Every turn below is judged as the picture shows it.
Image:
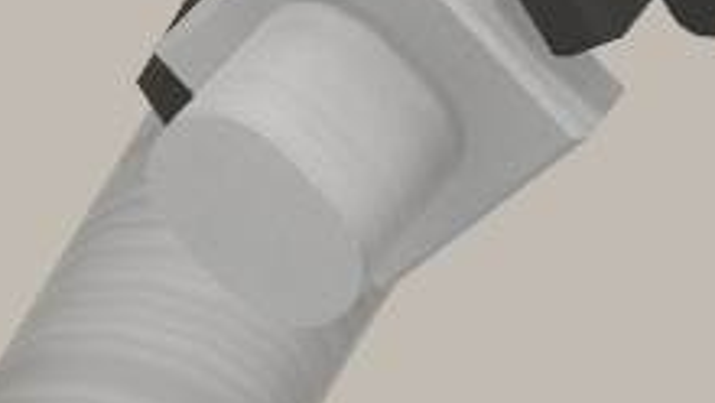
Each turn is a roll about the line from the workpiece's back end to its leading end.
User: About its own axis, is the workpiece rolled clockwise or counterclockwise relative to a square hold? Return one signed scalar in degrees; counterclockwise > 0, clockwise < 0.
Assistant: 16
